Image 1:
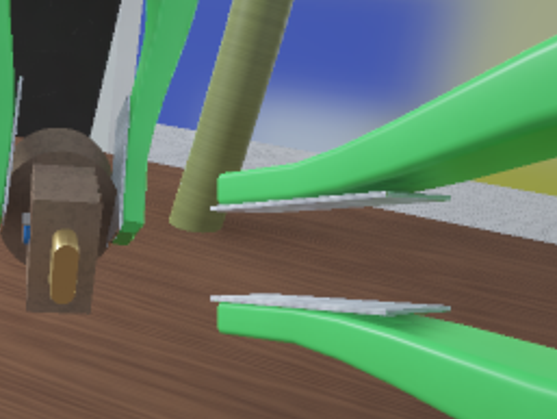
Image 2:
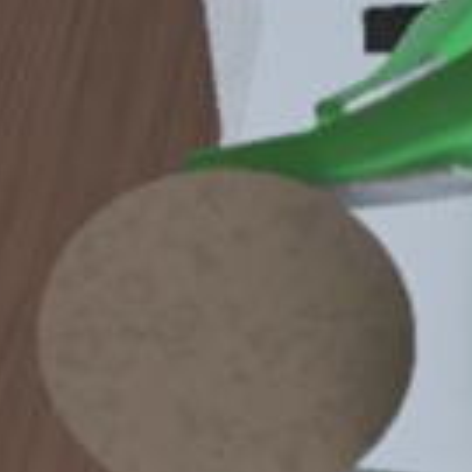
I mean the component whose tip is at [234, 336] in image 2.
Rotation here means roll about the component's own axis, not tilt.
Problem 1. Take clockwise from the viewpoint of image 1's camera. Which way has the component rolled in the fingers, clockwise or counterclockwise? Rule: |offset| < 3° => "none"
counterclockwise
